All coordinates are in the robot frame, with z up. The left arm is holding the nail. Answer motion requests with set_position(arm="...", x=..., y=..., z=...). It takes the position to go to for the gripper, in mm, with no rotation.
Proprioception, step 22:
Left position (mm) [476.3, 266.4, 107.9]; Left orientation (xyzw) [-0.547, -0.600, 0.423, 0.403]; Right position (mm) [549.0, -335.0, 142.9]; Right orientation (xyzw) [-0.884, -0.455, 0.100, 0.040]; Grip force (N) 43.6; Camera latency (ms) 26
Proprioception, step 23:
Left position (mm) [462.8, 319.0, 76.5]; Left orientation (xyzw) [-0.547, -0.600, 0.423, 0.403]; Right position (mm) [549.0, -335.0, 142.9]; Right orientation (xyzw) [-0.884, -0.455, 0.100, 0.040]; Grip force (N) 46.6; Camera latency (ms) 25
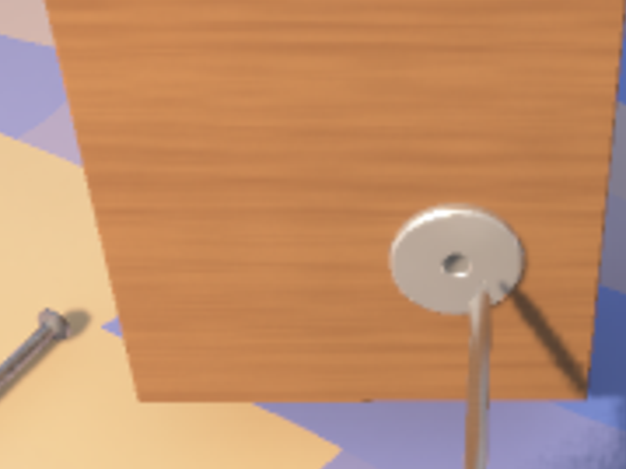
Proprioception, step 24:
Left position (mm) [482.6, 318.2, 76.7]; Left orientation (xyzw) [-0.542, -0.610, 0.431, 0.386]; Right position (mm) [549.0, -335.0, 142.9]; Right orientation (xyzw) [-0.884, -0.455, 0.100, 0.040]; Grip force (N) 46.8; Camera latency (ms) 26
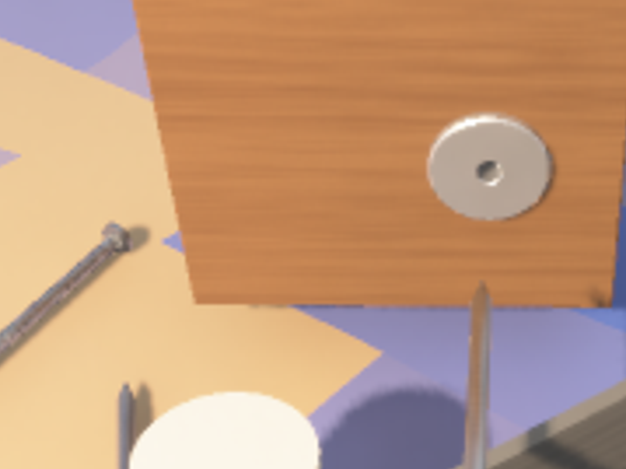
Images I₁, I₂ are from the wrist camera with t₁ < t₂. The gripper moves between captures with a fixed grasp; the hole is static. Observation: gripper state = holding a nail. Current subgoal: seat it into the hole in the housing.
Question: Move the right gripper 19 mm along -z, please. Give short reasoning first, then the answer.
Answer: Now at [549.0, -335.0, 142.9]
Move by [0.0, 0.0, -19.0]
x: 549.0 + 0.0 = 549.0
y: -335.0 + 0.0 = -335.0
z: 142.9 - 19.0 = 123.9
Answer: set_position(arm="right", x=549.0, y=-335.0, z=123.9)
